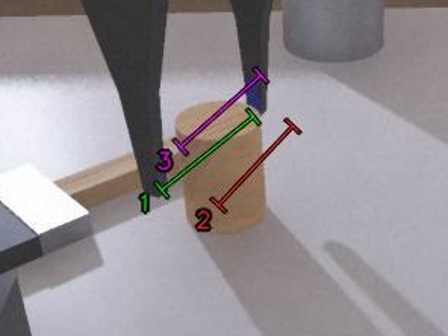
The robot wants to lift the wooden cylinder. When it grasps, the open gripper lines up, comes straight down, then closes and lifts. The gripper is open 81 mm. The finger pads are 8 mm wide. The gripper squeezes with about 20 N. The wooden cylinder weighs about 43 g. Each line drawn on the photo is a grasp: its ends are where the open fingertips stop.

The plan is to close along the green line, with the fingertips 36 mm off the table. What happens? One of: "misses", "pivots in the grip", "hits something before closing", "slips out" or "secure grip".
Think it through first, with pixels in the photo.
Open fingertips: (161, 190) and (253, 116)
Way in: clear.
The fingers overlap it by 18 mm from their tips.
Width at the pads: 40 mm
Once gripped, the pads press on it about 5° from head-on.
Weight: about 43 g
Center of mass: (222, 167), 5 mm horizontally from the middle of where it's gripped
The pads can hold that.
Answer: secure grip
